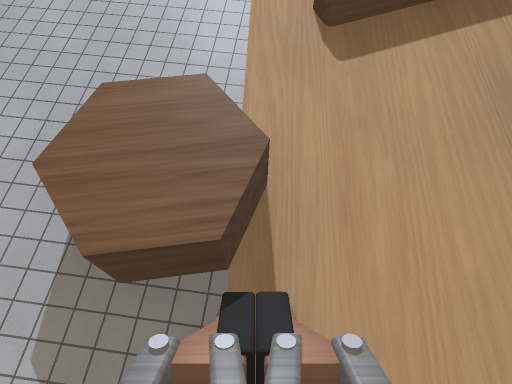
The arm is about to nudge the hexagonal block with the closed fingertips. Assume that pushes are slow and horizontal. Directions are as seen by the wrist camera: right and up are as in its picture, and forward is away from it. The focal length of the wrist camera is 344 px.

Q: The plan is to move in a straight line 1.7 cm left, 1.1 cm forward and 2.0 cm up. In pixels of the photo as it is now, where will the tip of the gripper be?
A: [204, 243]

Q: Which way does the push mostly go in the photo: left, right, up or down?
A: up

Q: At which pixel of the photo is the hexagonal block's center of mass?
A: [164, 175]

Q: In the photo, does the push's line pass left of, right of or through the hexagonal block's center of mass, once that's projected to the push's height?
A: Through it

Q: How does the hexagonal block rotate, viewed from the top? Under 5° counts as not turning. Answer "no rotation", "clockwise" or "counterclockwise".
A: no rotation
